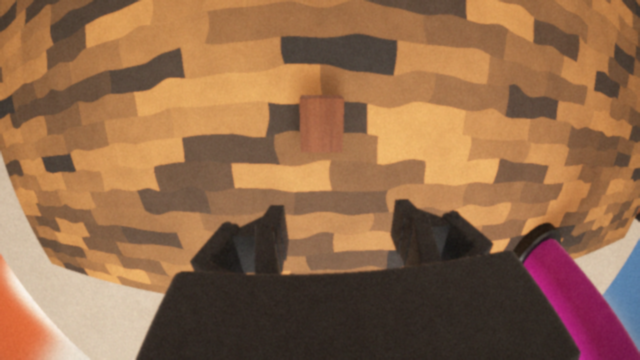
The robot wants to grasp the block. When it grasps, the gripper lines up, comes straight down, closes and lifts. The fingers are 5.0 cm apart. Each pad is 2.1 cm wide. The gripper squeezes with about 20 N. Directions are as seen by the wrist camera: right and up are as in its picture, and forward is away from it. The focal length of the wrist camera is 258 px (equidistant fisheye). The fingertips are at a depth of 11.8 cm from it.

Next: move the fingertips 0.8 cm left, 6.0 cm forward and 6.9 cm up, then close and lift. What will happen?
It's held firmly, and lifts cleanly.

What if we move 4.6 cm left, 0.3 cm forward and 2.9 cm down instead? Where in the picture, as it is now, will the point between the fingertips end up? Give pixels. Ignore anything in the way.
(246, 275)

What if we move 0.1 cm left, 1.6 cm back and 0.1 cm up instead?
(341, 224)

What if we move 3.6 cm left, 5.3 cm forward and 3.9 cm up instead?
(280, 150)

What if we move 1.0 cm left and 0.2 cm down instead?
(317, 226)

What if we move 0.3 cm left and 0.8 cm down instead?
(334, 238)

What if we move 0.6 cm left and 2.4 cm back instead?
(328, 231)

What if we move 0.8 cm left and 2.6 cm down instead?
(322, 273)

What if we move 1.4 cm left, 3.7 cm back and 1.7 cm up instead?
(304, 186)
